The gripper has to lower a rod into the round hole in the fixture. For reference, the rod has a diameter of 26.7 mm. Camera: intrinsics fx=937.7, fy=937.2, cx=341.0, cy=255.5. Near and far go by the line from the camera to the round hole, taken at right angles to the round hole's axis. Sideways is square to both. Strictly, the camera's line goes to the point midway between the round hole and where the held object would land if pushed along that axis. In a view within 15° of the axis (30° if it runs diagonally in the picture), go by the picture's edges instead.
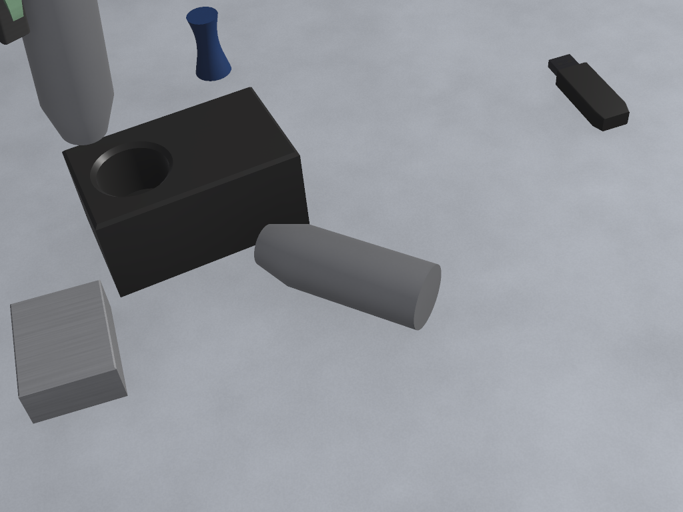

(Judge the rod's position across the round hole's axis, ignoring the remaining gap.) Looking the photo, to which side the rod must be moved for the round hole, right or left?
Right
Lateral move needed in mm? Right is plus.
13 mm
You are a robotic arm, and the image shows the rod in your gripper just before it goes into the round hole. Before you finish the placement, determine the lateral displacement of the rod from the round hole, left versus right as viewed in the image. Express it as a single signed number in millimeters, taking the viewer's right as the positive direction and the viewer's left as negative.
-13 mm
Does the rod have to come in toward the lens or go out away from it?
out
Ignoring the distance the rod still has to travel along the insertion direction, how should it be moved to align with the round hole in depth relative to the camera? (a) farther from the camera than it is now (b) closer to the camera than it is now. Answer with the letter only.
a
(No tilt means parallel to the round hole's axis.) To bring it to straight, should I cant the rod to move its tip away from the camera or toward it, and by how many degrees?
Tip toward the camera, 5°
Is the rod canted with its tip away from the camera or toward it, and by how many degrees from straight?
Tip away from the camera, 5°
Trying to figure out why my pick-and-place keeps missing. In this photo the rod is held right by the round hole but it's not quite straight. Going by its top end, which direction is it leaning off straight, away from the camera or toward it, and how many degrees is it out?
Toward the camera, 5°
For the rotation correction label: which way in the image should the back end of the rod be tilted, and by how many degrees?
Left, 5°
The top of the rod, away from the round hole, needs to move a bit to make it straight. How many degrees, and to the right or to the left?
5° to the left
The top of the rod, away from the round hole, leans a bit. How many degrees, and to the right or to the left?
5° to the right
